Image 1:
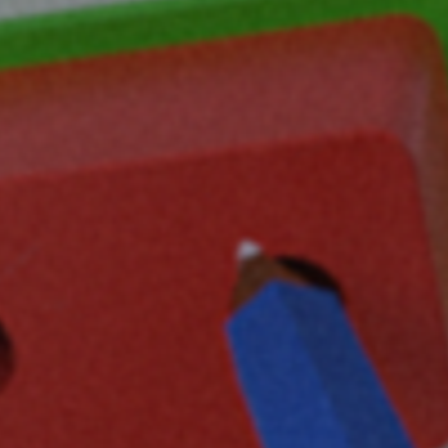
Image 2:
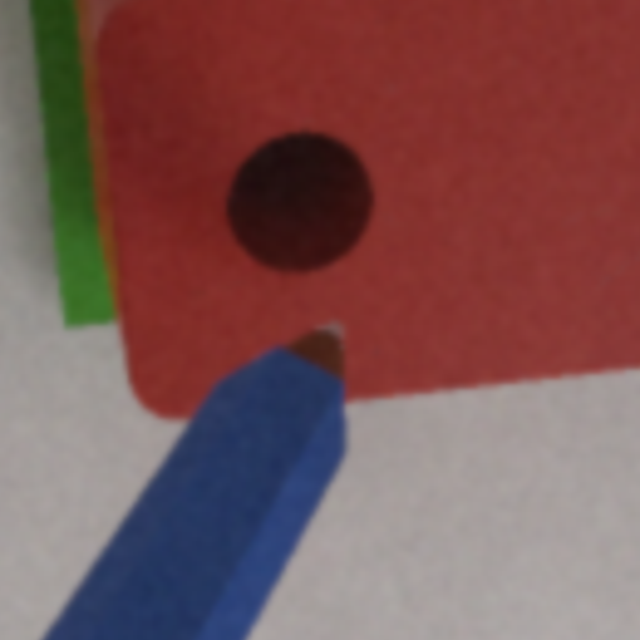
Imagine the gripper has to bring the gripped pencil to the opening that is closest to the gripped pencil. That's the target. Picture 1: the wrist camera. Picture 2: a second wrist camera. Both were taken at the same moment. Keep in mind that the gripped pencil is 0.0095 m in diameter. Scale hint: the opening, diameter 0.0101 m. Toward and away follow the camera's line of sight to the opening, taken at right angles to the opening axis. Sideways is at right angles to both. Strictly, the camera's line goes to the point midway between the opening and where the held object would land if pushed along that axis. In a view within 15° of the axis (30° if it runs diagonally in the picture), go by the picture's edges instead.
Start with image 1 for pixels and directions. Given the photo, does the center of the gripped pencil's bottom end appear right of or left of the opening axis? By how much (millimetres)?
left, 5.1 mm

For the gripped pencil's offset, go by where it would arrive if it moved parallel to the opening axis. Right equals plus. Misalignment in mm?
-5.1 mm

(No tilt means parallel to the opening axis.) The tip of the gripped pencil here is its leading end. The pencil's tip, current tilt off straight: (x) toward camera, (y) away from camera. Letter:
y

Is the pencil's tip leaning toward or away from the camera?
It's leaning away from the camera.

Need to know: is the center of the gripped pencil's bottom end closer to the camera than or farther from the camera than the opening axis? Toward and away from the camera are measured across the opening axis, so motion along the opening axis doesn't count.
closer

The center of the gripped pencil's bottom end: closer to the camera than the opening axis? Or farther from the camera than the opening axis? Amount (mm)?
closer, 6.2 mm

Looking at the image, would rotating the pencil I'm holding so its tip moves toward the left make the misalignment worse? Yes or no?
Yes

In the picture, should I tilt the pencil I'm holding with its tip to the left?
No
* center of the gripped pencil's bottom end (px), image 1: (246, 247)
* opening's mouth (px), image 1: (289, 309)
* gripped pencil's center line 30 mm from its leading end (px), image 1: (319, 410)
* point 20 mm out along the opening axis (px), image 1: (252, 423)
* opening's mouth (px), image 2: (300, 203)
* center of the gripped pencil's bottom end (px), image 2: (335, 328)
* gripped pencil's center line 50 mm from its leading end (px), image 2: (159, 619)
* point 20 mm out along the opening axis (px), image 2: (338, 297)
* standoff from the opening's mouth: 4.1 mm
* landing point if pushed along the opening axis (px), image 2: (327, 308)
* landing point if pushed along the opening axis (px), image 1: (254, 228)

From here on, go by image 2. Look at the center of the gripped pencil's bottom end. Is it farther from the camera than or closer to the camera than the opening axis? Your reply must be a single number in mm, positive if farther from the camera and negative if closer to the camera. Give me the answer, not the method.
7.9

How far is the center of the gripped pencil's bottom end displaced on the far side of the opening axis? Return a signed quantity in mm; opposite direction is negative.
7.9
